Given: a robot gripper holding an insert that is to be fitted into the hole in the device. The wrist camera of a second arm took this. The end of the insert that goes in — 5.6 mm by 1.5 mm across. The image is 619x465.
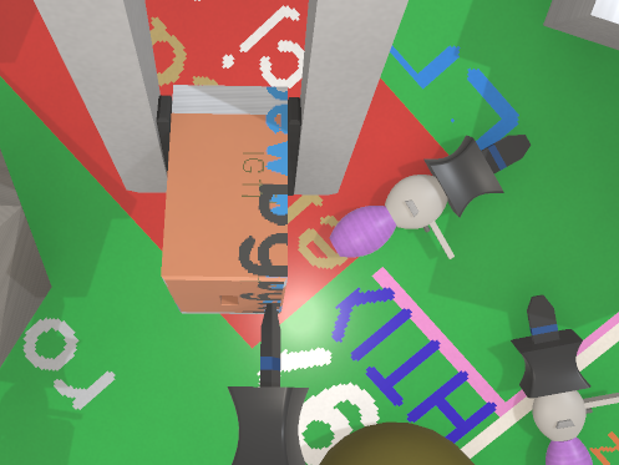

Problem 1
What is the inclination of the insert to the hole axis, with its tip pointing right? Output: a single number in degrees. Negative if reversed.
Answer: 0
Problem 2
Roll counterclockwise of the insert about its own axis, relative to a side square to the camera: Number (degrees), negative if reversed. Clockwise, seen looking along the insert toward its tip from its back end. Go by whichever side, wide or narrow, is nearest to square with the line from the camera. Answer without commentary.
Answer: +12
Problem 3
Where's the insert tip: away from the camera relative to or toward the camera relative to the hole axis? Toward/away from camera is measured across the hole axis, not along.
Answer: Away
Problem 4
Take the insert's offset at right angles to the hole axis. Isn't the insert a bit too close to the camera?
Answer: No
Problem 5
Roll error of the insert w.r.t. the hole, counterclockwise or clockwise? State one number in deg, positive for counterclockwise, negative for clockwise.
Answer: +13
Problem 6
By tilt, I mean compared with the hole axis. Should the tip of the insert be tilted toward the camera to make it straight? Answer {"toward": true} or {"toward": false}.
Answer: {"toward": false}
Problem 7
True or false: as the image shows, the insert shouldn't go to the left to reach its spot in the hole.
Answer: False
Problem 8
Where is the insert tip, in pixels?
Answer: (271, 304)
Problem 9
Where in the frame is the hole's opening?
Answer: (229, 300)
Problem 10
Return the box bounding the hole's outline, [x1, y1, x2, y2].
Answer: [219, 295, 238, 305]
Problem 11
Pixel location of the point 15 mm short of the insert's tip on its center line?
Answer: (269, 424)
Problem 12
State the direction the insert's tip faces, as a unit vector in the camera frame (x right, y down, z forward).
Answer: [0.01, -0.96, 0.29]
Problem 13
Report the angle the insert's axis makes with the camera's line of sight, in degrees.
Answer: 84°
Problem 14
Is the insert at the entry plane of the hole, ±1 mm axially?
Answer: Yes
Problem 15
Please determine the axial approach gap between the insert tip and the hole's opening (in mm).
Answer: 0.2 mm
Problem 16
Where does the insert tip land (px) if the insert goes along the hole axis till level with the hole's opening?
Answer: (271, 303)
